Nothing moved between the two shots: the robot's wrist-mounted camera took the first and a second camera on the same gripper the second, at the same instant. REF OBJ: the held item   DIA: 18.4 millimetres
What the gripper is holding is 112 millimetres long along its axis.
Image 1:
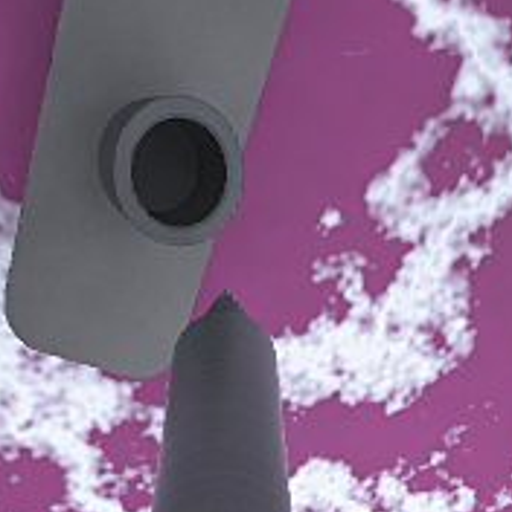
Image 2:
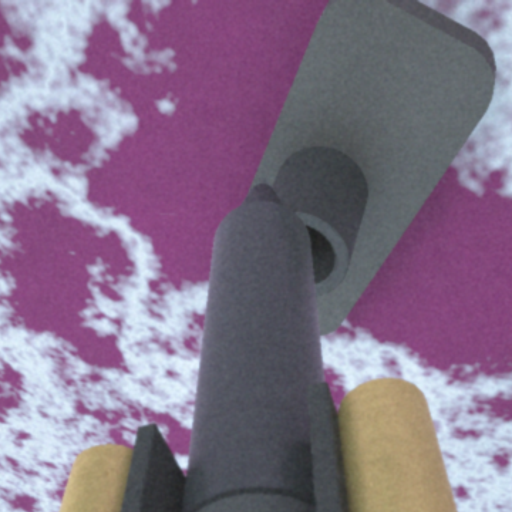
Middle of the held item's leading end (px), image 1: (225,293)
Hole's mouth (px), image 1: (180,174)
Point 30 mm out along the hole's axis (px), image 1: (215,188)
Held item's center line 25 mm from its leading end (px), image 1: (224,346)
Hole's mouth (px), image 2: (297,257)
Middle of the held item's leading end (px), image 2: (262,181)
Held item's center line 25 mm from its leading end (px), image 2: (262,232)
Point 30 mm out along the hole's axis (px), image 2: (267,340)
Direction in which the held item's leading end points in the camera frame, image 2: [0.01, -0.67, 0.74]
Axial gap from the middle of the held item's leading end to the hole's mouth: 3 mm
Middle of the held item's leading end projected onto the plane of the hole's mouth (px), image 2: (265,173)
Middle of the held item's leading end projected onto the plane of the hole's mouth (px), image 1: (222,290)
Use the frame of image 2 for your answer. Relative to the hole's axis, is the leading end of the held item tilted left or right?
Left
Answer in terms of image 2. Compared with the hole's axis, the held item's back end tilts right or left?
Right
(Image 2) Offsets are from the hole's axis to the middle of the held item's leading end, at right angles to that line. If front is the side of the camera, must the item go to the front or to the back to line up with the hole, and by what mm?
To the back, 18 mm.
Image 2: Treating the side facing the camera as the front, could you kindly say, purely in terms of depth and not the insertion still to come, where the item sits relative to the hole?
In front of it
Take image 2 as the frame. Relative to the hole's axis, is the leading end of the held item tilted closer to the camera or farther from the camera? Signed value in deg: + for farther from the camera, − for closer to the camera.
14
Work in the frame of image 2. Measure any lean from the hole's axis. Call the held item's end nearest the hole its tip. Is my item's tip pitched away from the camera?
Yes.
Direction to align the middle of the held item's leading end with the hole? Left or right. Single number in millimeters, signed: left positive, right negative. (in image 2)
-14
